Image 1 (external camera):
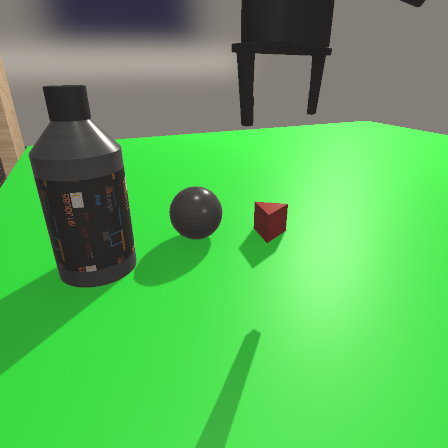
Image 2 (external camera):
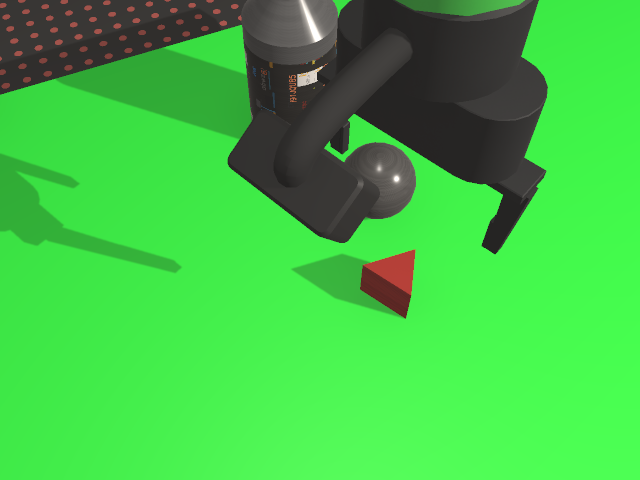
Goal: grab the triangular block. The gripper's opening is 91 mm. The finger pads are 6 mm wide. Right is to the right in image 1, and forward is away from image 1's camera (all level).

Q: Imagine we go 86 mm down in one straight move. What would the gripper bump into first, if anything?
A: Nothing
